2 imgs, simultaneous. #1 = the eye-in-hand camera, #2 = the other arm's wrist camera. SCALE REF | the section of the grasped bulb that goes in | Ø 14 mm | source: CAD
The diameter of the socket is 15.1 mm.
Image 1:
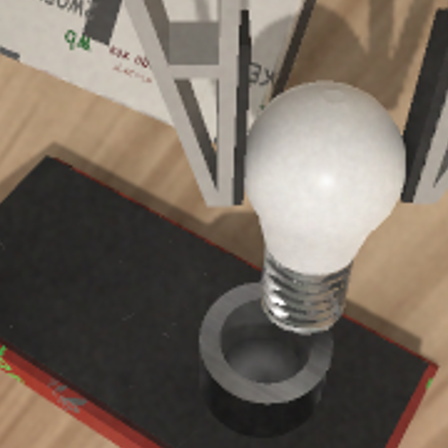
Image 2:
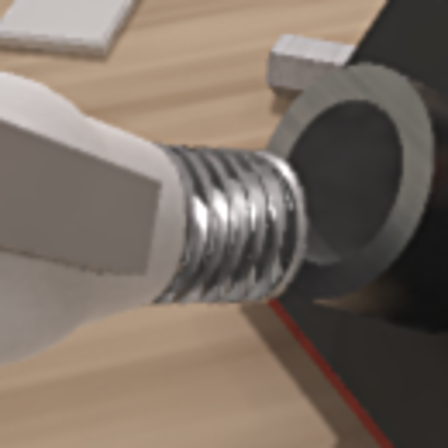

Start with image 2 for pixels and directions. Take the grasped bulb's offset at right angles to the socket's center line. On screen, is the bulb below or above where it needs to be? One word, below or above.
below
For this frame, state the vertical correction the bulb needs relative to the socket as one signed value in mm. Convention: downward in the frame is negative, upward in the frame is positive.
+6.3 mm
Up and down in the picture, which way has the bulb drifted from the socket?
Down
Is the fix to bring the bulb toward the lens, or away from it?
Toward the lens, 4.6 mm.
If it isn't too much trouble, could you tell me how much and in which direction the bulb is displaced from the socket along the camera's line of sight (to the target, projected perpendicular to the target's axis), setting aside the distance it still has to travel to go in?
4.6 mm away from the camera
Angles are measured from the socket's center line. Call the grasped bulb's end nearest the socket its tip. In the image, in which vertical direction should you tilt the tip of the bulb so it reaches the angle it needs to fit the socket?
Down
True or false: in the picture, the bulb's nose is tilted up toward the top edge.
True
